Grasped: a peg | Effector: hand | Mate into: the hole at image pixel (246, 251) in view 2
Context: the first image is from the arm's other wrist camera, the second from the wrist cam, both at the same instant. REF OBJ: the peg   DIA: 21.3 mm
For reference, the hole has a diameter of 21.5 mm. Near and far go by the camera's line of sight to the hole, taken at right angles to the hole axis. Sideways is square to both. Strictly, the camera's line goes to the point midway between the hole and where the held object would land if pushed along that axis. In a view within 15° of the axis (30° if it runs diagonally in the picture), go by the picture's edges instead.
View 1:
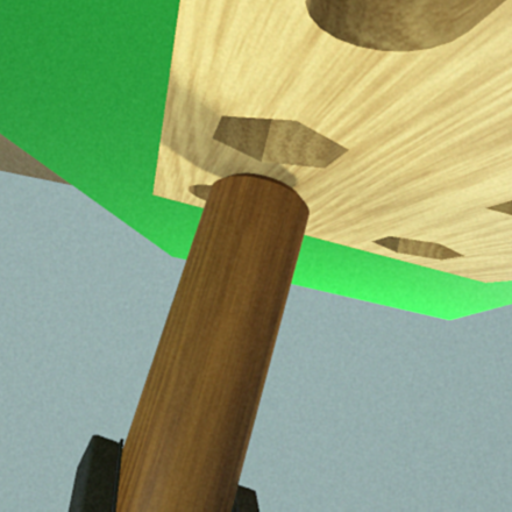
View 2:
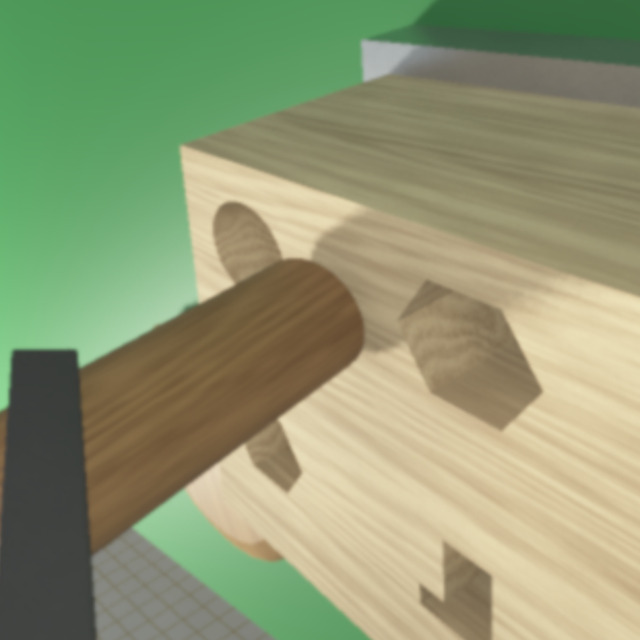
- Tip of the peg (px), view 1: [261, 194]
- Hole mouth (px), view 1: [230, 199]
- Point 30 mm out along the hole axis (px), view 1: [200, 318]
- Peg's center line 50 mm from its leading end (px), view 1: [190, 432]
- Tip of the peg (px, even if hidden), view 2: [315, 310]
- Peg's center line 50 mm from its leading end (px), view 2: [116, 436]
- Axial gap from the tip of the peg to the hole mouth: 2 mm
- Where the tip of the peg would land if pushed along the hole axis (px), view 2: [323, 306]
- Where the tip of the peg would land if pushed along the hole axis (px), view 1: [263, 185]

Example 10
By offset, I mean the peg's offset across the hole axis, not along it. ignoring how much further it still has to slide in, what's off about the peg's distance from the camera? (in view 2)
it's too close

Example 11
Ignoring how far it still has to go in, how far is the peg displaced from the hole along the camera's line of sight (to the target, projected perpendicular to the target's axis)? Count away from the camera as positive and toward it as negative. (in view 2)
-14 mm

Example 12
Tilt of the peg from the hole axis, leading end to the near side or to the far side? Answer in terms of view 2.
Far side
